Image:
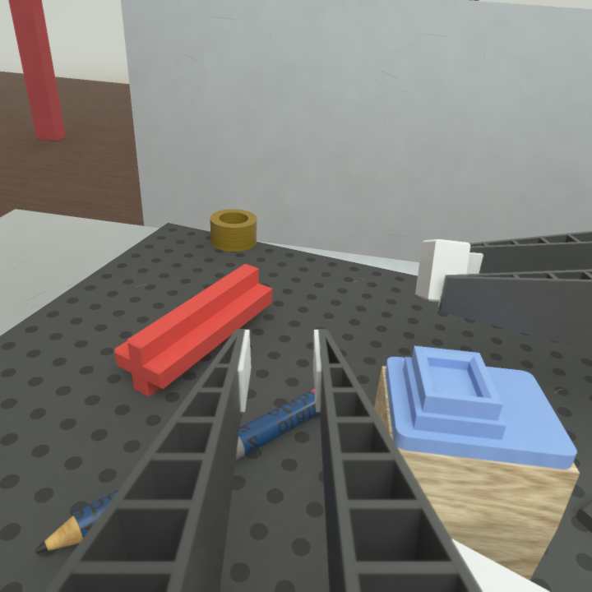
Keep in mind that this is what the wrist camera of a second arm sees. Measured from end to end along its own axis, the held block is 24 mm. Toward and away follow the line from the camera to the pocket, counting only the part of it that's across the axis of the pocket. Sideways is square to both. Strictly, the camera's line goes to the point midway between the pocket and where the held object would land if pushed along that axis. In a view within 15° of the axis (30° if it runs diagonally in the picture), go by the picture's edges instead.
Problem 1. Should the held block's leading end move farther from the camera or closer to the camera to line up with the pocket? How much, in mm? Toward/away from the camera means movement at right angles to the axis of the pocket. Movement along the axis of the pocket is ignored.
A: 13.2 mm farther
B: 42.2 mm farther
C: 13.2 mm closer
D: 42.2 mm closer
D
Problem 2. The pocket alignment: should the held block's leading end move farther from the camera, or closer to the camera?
closer
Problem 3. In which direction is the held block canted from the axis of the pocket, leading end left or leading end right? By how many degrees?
right, 5 degrees
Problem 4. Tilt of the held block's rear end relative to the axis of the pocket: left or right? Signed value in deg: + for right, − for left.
-5
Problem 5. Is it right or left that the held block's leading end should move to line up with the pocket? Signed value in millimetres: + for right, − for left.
+11.4
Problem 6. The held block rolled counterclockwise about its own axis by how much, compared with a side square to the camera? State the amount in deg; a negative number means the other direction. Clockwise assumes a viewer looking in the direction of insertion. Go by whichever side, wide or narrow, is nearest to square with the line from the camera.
+17
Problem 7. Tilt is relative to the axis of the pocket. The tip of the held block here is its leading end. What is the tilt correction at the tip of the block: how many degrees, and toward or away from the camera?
20° away from the camera
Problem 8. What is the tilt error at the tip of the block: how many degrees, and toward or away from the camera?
20° toward the camera
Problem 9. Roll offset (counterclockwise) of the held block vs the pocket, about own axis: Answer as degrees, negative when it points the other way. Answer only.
+4
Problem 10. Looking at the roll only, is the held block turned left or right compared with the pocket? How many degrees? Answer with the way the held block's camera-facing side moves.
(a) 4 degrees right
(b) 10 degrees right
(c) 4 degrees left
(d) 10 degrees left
a
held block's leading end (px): (437, 300)
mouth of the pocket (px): (454, 372)
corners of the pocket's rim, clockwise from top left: (427, 353), (470, 357), (485, 394), (437, 389)
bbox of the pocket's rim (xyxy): [427, 353, 485, 394]
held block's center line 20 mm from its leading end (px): (444, 250)
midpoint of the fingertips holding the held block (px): (434, 277)
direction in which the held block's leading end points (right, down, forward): [-0.11, 0.99, 0.09]
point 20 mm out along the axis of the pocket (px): (467, 319)
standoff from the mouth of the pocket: 5.9 mm
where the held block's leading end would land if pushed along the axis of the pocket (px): (434, 313)
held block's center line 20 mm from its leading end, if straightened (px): (447, 253)
